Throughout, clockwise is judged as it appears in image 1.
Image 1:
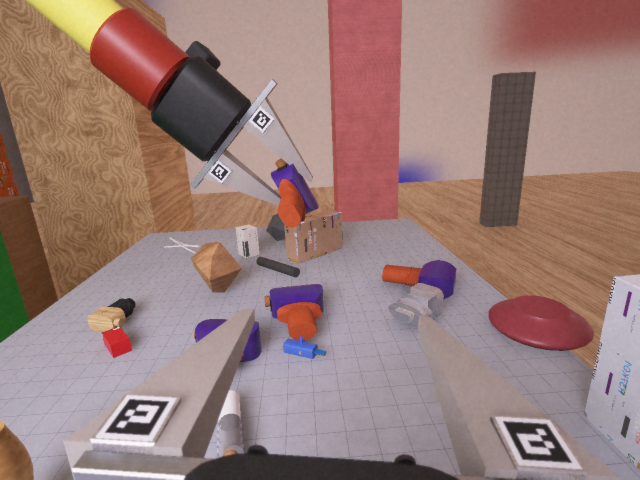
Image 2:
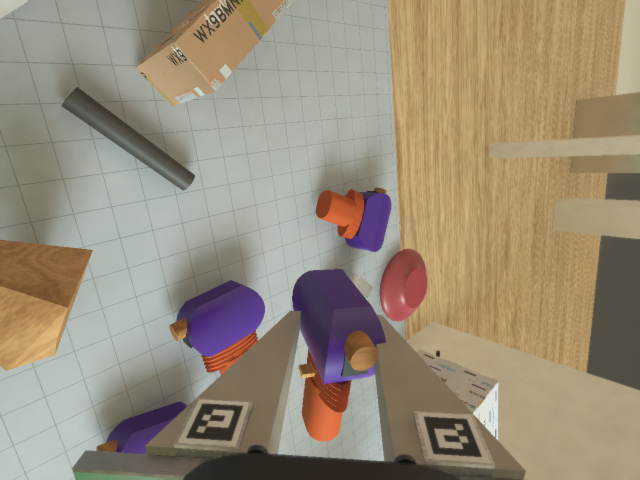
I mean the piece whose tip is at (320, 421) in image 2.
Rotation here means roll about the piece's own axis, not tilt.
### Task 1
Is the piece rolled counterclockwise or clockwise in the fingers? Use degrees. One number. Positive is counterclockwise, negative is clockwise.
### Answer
-21

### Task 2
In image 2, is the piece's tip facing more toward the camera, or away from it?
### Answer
Away
